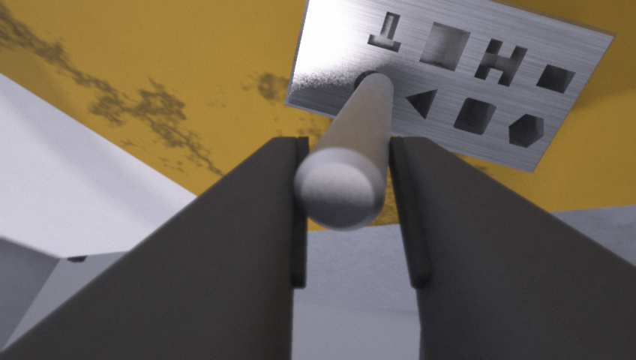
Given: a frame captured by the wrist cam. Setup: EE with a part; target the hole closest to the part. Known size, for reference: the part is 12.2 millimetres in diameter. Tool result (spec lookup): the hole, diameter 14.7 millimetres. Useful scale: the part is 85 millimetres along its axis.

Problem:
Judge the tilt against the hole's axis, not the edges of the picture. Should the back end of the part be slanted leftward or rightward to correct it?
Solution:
It should be slanted rightward.
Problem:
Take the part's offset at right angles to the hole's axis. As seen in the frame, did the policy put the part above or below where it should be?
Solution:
Above
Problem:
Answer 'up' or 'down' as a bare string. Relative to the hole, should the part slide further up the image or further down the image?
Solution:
down
